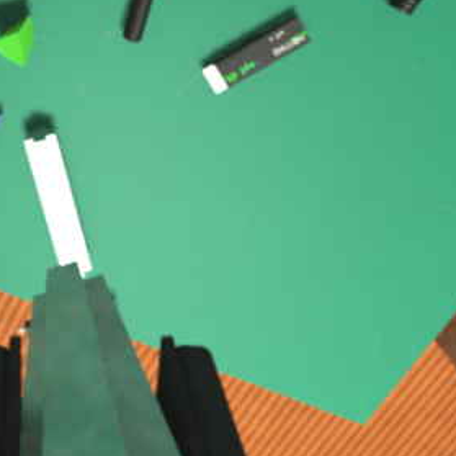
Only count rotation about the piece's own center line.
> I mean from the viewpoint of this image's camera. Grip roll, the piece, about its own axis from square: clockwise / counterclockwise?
Counterclockwise
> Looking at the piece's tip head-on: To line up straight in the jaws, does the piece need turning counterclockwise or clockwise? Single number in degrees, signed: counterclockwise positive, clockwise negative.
+17
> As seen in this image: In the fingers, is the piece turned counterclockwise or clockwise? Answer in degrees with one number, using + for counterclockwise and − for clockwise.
+17
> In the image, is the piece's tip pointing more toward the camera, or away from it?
Away
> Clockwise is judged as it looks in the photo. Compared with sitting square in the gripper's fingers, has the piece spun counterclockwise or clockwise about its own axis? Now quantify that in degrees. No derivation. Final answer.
Counterclockwise, 17 degrees
